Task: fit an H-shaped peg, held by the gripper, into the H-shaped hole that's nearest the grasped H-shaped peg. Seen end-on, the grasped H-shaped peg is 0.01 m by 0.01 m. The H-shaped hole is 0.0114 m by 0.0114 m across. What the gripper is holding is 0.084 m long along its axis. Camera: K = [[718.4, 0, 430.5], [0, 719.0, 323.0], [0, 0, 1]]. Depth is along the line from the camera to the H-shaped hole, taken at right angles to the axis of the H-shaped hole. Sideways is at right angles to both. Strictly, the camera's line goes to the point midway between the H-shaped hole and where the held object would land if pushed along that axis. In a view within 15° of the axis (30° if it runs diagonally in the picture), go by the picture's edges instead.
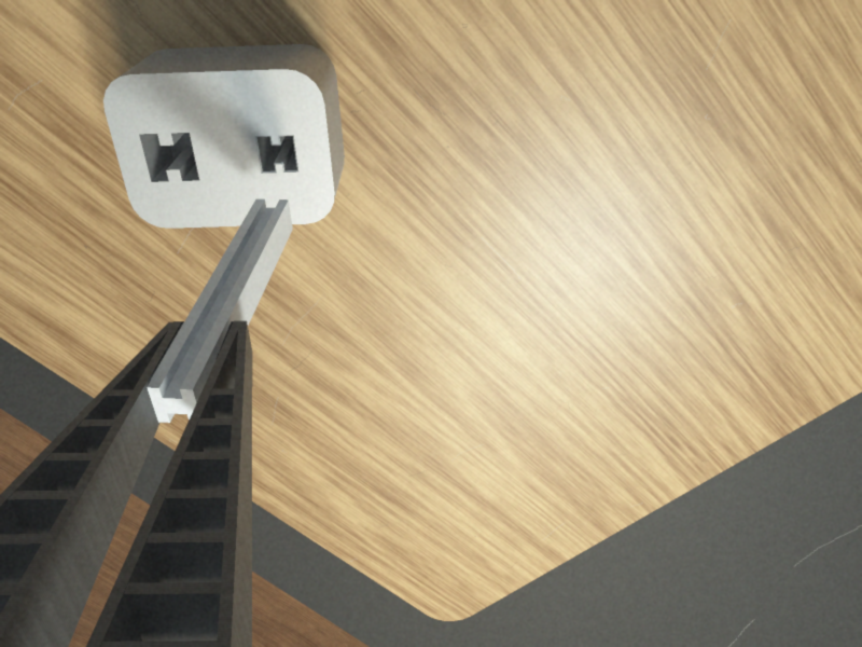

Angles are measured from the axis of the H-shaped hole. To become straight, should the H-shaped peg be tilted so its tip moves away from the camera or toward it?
It should be tilted so its tip moves away from the camera.

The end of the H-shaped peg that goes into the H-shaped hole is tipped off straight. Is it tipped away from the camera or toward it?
toward

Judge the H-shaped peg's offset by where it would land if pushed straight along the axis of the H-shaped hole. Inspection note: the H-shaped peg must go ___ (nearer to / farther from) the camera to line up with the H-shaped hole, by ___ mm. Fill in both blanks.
Nearer to, 9.7 mm

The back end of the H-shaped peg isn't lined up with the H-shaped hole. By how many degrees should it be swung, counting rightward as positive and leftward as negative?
+2°

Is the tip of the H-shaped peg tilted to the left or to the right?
The tip is tilted to the right.

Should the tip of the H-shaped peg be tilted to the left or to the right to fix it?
The tip should be tilted to the left.

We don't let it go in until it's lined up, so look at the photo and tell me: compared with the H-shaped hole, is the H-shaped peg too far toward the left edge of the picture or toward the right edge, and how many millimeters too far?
Toward the right edge, 6.9 mm

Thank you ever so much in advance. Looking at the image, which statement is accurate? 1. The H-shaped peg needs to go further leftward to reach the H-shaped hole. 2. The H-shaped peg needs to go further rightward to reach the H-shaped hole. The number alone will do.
1

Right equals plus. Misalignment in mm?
6.9 mm
